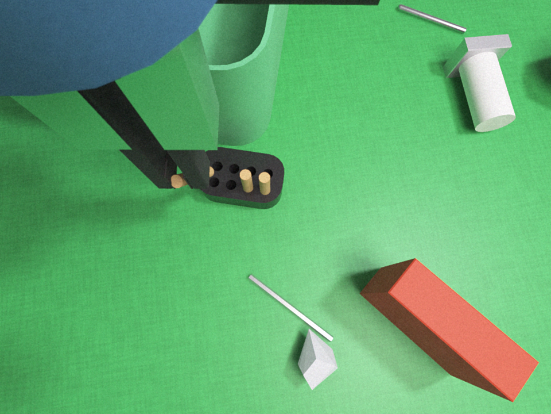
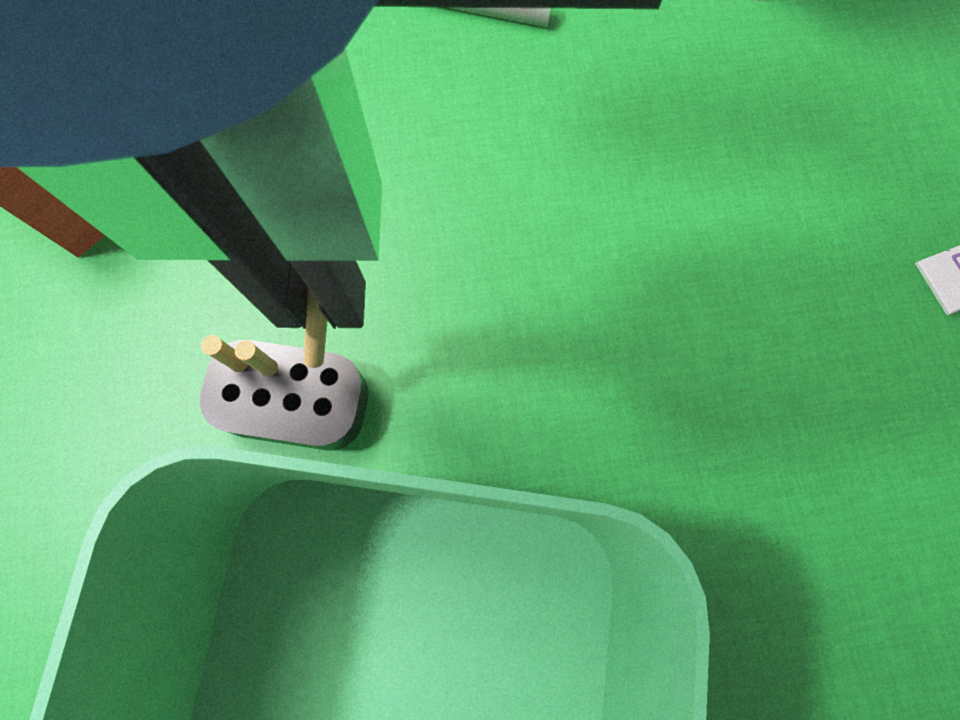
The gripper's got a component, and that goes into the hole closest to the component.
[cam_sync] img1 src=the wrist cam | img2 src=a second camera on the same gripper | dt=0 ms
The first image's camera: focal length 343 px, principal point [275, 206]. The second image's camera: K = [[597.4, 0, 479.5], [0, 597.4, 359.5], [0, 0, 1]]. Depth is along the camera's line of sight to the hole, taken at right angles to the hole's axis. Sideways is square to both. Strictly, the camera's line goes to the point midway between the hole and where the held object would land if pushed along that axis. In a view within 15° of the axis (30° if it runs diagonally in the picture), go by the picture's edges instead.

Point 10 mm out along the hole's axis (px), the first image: [211, 176]

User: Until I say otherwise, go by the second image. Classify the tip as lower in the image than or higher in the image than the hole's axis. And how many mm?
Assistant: 1 mm higher
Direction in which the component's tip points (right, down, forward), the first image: [0.23, -0.22, 0.95]

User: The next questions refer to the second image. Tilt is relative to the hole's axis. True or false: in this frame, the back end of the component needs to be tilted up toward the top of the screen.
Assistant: False

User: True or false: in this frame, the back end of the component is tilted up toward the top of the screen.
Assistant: True

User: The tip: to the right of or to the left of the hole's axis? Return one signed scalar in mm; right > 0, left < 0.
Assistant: 0

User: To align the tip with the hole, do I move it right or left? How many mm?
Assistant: 0 mm
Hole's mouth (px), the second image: [329, 376]
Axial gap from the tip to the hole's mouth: 19 mm
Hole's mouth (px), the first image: [214, 182]
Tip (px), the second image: [313, 360]
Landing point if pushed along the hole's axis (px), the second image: [328, 375]
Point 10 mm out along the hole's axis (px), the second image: [321, 369]
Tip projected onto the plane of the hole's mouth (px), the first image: [214, 183]
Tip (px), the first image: [208, 171]
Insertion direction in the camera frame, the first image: [-0.01, 0.25, 0.97]

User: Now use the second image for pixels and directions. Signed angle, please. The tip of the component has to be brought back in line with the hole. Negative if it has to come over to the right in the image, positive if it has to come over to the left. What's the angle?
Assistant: -14°
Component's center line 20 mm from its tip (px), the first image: [191, 176]
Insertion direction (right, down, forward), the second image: [-0.01, 0.25, 0.97]
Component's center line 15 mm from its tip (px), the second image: [316, 325]

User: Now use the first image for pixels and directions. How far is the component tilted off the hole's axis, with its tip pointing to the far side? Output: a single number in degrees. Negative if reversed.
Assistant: 19

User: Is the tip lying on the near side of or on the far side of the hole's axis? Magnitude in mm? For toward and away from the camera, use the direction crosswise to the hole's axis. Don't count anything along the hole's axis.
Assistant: 1 mm to the near side

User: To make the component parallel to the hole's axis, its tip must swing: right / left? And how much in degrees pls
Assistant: 25° left
